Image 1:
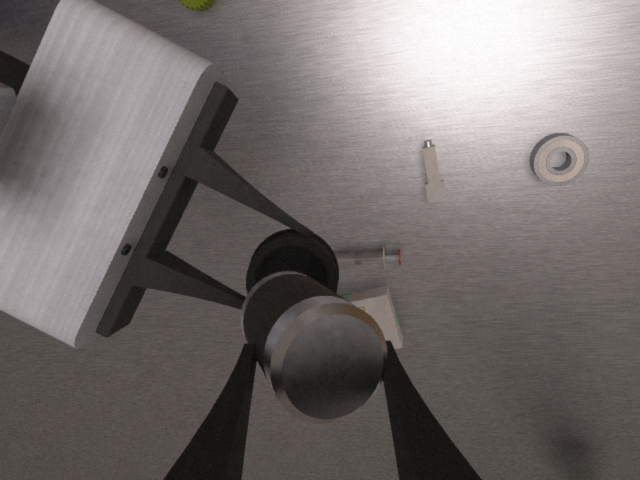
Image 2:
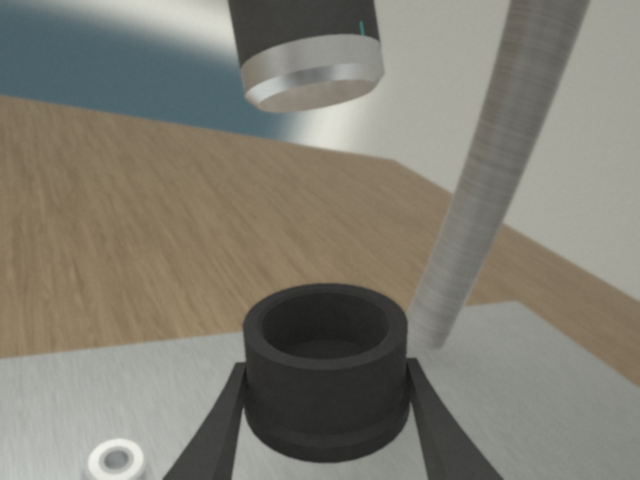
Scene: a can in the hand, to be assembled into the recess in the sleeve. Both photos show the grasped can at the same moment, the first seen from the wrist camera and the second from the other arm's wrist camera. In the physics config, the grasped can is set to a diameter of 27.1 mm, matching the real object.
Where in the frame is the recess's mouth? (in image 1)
(291, 282)

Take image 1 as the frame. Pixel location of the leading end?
(284, 313)

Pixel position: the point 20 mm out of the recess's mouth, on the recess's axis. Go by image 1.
(289, 293)

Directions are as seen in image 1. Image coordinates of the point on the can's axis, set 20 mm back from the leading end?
(302, 333)

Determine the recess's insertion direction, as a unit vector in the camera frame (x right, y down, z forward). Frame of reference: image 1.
[-0.01, -0.11, 0.99]

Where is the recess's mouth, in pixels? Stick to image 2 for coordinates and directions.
(325, 319)

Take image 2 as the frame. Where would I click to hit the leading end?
(316, 97)

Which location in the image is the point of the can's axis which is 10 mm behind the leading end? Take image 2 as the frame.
(307, 44)

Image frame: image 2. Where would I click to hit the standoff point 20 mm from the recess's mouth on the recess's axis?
(323, 238)

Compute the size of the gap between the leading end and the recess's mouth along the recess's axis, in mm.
49

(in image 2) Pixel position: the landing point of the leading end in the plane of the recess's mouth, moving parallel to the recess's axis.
(322, 319)

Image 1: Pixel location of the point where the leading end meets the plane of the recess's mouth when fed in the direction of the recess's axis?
(292, 281)

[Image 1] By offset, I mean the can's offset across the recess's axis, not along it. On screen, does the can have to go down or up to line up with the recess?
Down

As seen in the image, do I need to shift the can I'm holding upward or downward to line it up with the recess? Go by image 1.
downward

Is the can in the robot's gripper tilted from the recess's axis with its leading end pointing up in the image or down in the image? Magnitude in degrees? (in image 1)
0.4 degrees down

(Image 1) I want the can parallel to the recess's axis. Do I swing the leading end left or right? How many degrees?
17.5 degrees right

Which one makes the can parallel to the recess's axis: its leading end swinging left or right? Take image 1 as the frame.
Right

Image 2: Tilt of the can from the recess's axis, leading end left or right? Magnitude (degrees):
8.3 degrees right

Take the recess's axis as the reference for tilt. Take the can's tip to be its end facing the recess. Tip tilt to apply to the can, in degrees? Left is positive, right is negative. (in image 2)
+8.3°
